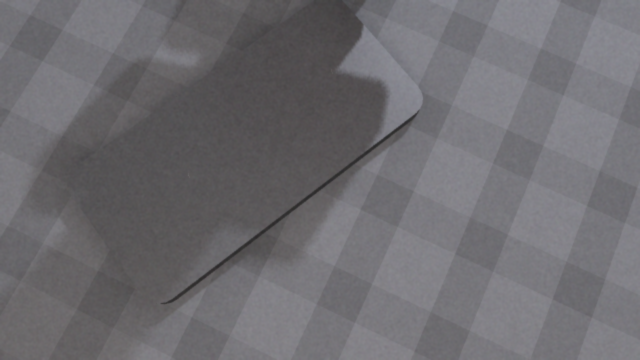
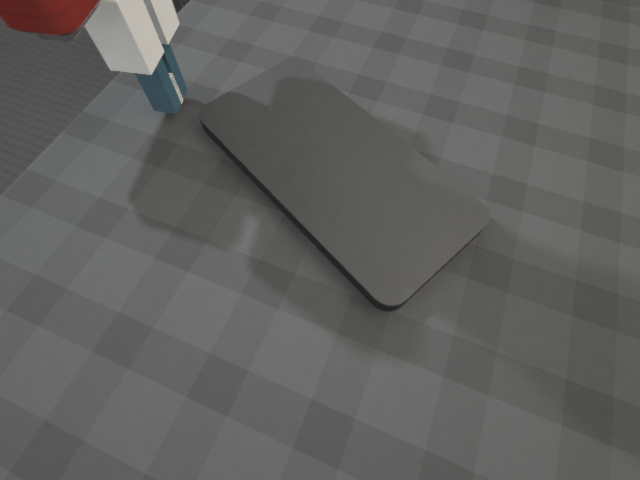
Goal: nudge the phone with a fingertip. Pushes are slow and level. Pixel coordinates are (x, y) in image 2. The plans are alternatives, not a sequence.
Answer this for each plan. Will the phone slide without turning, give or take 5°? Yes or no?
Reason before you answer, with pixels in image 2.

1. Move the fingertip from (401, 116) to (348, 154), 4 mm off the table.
Center of mass: (332, 164)
The line of the push goes through the center of mass.
That leaves almost no lever to turn it.
Answer: Yes

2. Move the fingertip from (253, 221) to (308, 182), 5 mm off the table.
Center of mass: (332, 164)
Looking along the push, its line passes 1 mm right of the center of mass.
That leaves almost no lever to turn it.
Answer: Yes

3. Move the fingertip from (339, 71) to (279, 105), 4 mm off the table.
Center of mass: (332, 164)
Looking along the push, its line passes 57 mm right of the center of mass.
Pushing on the right turns it counterclockwise.
Answer: No

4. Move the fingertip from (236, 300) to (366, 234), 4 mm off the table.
Center of mass: (332, 164)
Looking along the push, its line passes 47 mm right of the center of mass.
Pushing on the right turns it counterclockwise.
Answer: No

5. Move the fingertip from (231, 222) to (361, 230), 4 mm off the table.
Center of mass: (332, 164)
Looking along the push, its line passes 41 mm right of the center of mass.
Pushing on the right turns it counterclockwise.
Answer: No
